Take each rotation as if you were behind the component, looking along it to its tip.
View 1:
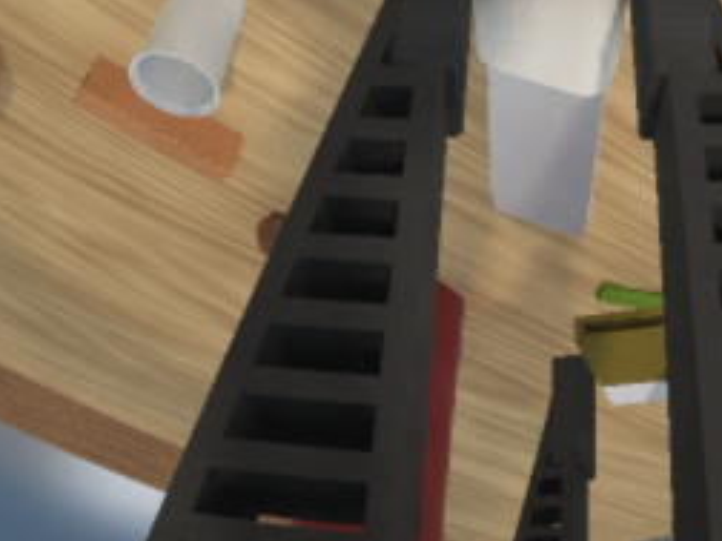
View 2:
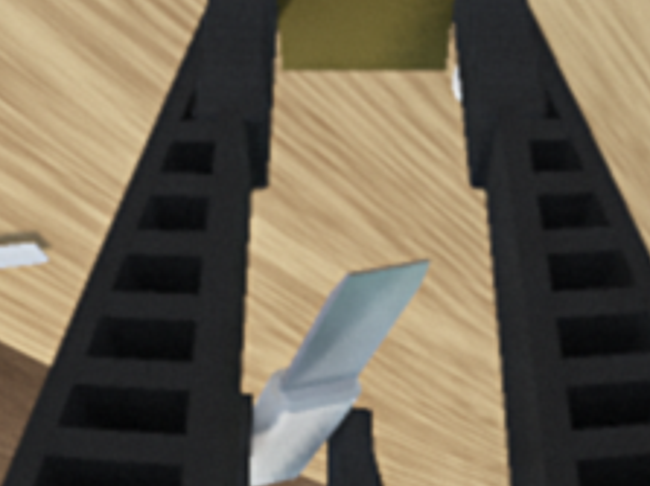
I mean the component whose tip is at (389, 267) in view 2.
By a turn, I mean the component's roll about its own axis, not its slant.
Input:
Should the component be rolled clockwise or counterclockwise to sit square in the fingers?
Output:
counterclockwise

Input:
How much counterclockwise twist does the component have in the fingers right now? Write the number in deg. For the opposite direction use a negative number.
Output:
-21
